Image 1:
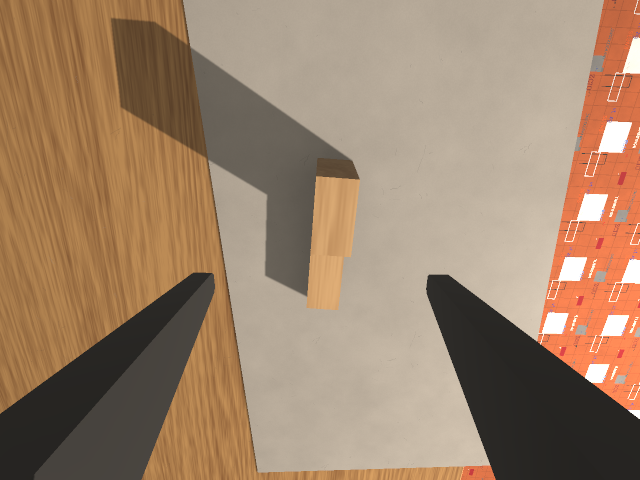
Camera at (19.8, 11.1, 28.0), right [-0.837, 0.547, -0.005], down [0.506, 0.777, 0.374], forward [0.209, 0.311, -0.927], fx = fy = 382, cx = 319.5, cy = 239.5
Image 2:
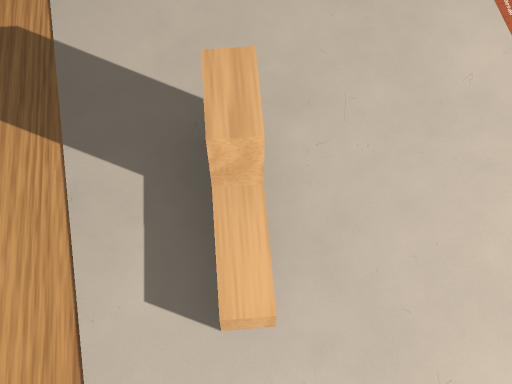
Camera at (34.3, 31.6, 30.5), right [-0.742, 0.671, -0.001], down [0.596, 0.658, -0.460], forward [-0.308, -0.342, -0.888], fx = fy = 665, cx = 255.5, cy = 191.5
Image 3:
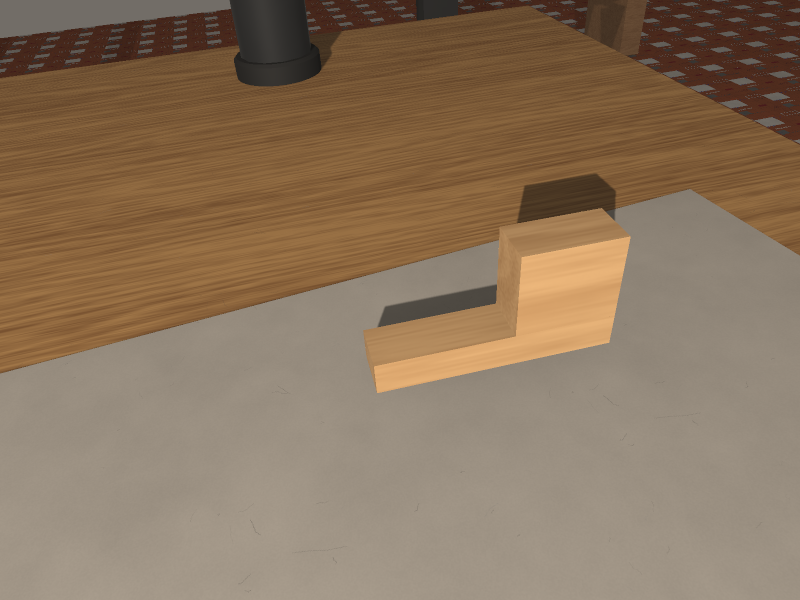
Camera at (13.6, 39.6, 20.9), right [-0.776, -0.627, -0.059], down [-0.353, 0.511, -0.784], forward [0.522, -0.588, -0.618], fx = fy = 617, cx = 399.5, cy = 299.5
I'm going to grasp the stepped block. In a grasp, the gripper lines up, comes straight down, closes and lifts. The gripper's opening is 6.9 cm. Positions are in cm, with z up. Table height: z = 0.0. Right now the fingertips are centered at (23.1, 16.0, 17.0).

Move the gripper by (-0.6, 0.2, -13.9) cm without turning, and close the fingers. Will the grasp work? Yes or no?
Yes

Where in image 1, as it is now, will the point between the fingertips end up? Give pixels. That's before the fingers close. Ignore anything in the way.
(331, 179)

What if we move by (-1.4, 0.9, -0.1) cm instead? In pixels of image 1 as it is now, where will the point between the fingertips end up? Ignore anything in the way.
(371, 280)

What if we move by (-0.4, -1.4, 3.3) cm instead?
(299, 294)
